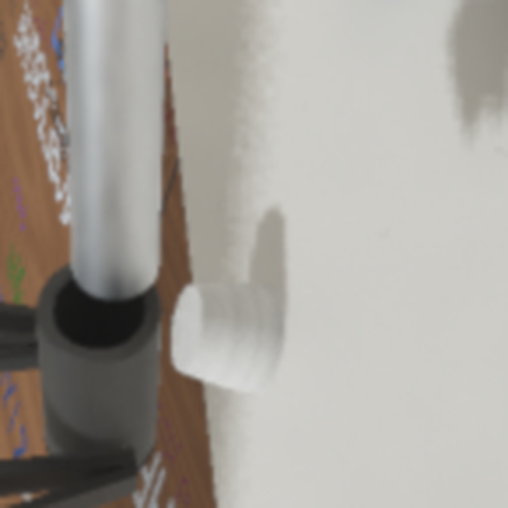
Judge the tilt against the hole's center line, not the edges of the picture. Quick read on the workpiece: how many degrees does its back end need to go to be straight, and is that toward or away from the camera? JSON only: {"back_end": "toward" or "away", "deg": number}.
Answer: {"back_end": "toward", "deg": 3}
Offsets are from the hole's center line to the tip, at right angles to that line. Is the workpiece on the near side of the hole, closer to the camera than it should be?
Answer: No
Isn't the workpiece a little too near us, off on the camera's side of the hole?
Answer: No
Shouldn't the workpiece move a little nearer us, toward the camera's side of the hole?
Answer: Yes
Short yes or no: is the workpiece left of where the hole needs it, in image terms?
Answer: No
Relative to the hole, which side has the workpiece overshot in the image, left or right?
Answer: Right
